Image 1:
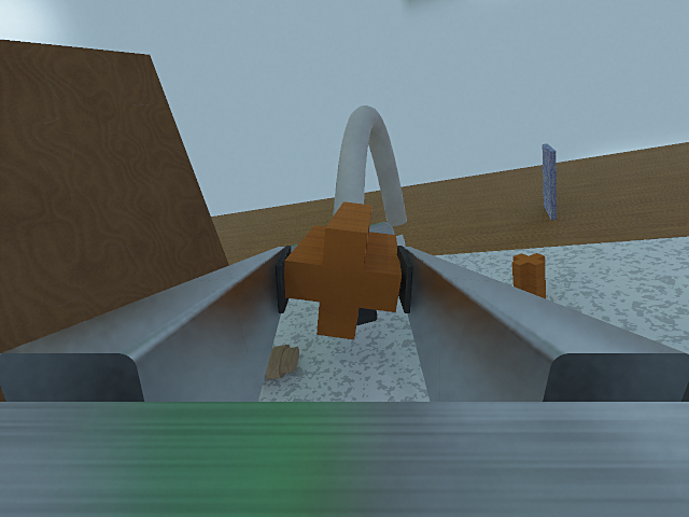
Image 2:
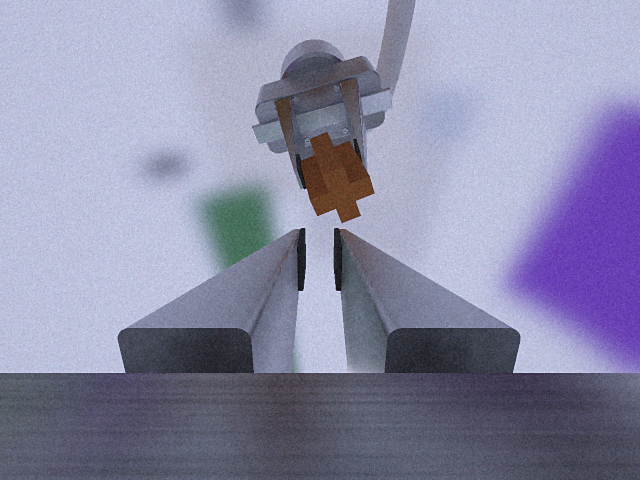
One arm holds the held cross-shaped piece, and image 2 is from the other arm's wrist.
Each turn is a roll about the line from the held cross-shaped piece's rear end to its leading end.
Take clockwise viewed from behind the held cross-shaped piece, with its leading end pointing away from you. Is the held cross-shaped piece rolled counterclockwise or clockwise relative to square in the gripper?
clockwise
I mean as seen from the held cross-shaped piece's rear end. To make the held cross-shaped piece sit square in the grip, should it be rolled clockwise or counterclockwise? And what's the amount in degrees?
counterclockwise, 6°
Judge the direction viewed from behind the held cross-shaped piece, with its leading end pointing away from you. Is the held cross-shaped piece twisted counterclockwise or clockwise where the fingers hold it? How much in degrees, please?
clockwise, 6°
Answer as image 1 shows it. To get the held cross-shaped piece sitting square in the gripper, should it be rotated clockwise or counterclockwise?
counterclockwise
